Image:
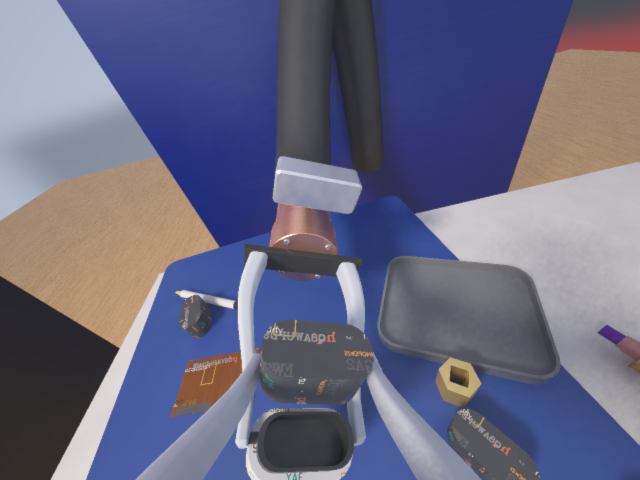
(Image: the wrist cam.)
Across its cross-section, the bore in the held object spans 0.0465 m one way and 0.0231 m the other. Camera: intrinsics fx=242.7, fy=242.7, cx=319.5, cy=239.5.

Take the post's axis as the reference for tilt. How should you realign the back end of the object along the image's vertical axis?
Tilt it down

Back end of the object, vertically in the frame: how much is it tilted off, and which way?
7.0°, up

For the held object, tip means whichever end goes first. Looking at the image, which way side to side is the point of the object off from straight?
Right

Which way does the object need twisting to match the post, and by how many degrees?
Counterclockwise, 1.9°

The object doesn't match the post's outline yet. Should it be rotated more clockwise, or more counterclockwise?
It should be rotated more counterclockwise.

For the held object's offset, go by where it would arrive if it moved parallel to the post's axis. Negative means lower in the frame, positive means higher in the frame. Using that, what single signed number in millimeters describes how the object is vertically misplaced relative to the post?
+24.0 mm

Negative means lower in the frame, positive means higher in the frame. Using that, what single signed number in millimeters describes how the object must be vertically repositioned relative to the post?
-24.0 mm

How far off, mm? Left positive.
1.3 mm
